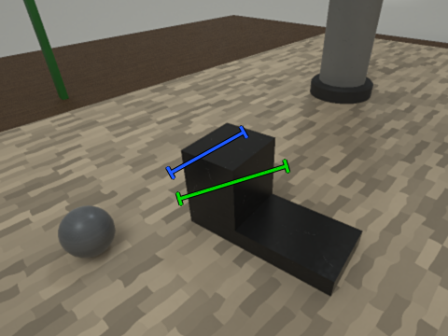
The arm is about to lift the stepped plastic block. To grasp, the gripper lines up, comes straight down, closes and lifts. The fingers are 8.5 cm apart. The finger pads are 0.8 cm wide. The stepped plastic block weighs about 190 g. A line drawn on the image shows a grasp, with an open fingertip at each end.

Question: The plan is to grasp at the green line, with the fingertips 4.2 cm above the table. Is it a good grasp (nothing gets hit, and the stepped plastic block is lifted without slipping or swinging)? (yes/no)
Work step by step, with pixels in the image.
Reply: Open fingertips: [179, 198] and [286, 166]
Way in: clear.
The fingers overlap it by 2.4 cm from their tips.
Width at the pads: 5.8 cm
Once gripped, the pads press on it about 30° from head-on.
Weight: about 190 g
Center of mass: [248, 196], 0.2 cm horizontally from the middle of where it's gripped
The pads can hold that.
Answer: yes
